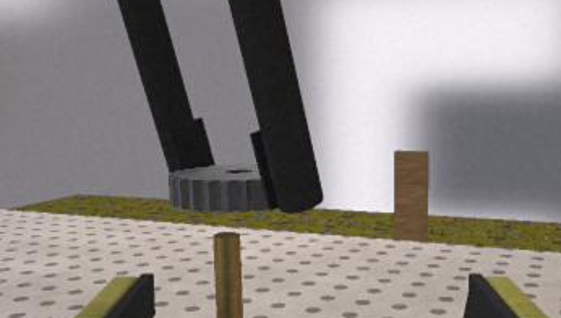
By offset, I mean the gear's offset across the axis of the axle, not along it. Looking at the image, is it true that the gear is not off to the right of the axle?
No
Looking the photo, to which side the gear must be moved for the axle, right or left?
Left
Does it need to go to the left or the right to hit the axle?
left
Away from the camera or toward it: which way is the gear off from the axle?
away
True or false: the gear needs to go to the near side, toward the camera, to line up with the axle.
True
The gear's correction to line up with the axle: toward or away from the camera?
Toward
